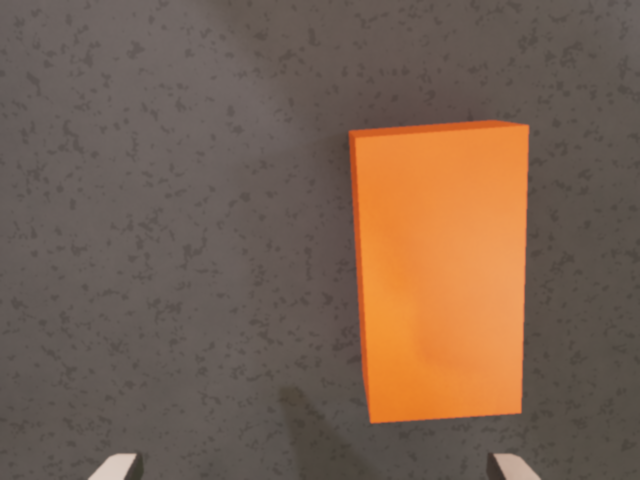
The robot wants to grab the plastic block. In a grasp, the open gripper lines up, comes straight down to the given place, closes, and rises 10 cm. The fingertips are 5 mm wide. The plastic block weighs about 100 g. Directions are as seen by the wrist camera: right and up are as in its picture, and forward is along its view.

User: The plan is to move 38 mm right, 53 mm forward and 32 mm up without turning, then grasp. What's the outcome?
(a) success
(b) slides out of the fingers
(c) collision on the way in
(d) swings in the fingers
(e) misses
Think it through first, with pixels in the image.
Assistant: Open fingertips: (330, 278) and (559, 279)
Their height above the table: 22 mm
Way in: clear.
The fingers overlap it by 7 mm from their tips.
Width at the pads: 45 mm
Once gripped, the pads press on it about 5° from head-on.
Weight: about 100 g
Center of mass: (433, 269), 1 mm horizontally from the middle of where it's gripped
The pads can hold that.
Answer: a
